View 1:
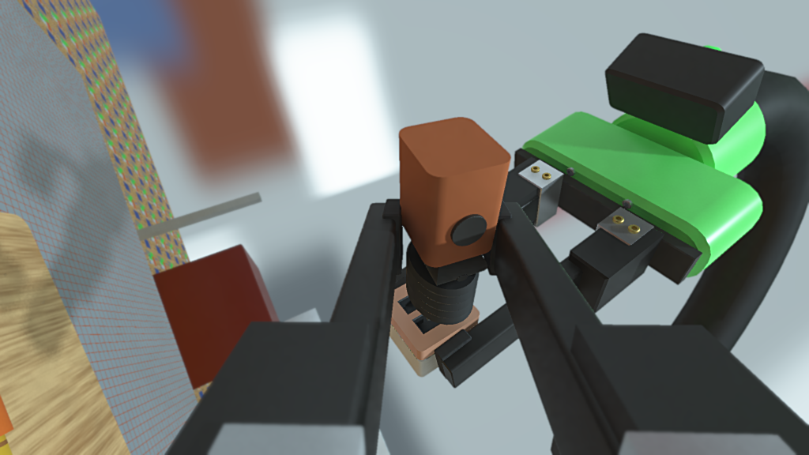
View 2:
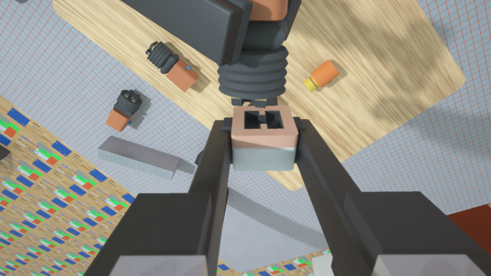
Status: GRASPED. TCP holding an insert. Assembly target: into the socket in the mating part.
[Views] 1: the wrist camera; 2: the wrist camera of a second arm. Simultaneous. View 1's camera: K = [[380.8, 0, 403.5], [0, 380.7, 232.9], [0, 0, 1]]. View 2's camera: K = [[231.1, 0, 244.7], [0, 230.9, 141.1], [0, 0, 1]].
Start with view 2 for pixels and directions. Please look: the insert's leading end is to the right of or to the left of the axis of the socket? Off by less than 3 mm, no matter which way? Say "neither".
Left
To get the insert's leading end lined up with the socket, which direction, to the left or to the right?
Right
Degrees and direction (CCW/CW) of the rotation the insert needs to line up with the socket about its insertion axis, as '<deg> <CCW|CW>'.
12 CCW
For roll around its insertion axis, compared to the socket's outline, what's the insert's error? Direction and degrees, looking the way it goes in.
Clockwise 12°
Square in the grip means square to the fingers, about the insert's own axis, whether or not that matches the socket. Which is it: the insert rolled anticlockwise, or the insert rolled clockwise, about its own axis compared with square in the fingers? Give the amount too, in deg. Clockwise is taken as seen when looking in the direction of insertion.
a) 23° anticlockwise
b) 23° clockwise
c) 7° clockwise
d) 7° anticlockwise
a
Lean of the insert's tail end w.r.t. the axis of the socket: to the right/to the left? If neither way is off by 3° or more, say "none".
none
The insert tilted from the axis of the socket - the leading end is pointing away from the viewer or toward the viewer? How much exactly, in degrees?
Away, 2°
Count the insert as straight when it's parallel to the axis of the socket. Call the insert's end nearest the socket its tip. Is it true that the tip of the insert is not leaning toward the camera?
Yes
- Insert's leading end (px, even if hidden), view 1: [438, 299]
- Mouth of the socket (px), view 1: [428, 306]
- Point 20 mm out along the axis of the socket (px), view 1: [429, 277]
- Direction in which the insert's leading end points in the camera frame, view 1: [0.01, 0.73, 0.69]
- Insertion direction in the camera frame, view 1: [0.04, 0.72, 0.69]
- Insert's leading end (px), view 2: [251, 99]
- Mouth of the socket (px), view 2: [262, 119]
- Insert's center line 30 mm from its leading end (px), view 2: [251, 37]
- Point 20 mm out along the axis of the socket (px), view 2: [264, 83]
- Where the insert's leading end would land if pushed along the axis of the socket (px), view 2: [251, 119]
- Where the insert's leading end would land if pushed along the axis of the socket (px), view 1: [437, 315]
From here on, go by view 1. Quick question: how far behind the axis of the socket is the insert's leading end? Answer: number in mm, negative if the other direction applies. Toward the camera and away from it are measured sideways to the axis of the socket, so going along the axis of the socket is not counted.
-4.7
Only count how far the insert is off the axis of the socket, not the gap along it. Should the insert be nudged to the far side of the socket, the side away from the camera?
Yes
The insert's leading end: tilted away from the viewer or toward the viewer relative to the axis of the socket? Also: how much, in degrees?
Toward, 1°
